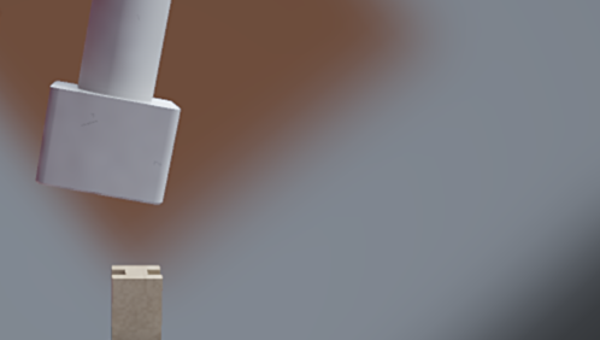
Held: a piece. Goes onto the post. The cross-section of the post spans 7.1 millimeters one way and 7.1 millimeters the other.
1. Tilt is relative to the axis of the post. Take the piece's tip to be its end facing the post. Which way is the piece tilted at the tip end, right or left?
Left
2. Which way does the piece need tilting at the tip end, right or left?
Right
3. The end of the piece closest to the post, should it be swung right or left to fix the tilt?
It should be swung right.
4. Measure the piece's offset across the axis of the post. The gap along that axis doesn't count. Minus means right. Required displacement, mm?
-5.4 mm
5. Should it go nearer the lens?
No
